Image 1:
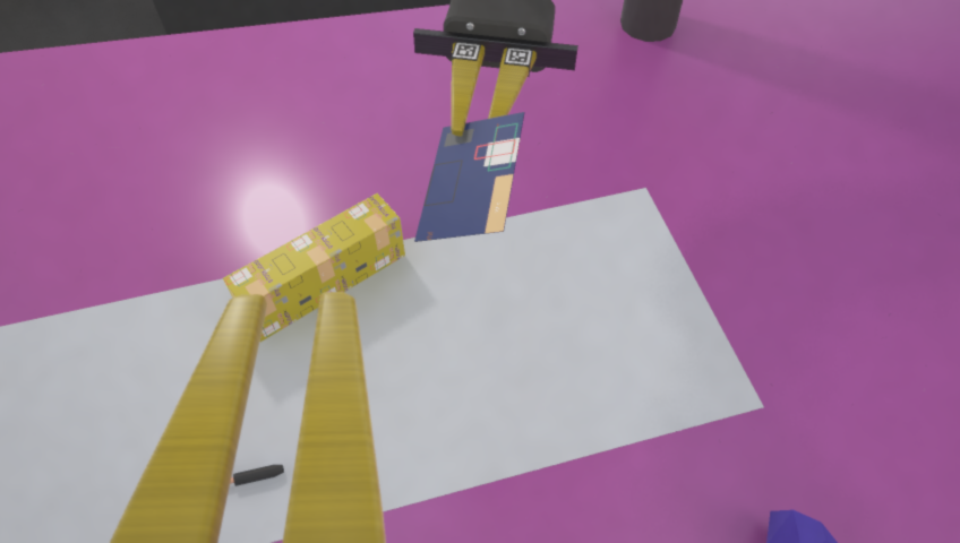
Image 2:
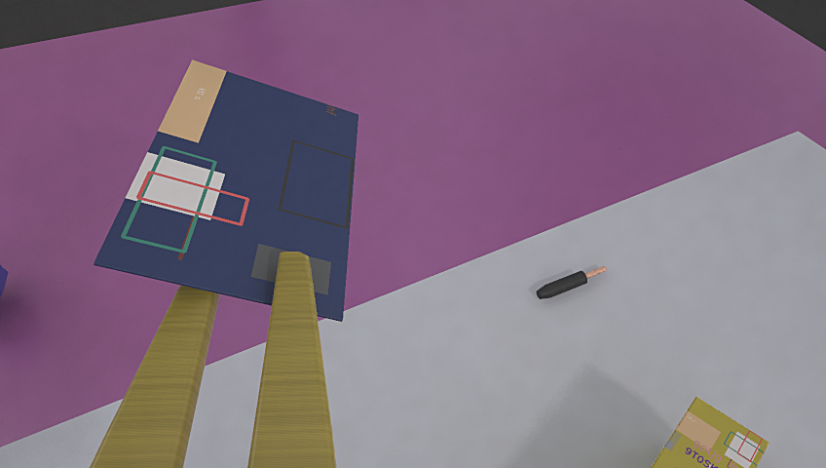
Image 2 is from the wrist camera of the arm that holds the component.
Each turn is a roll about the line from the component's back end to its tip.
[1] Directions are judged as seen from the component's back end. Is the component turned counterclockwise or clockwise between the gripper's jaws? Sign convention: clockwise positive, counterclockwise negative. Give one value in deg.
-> 23

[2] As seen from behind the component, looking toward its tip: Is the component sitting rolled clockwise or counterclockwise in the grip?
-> Clockwise

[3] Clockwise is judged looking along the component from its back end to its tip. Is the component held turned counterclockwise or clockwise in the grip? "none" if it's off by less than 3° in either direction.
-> Clockwise
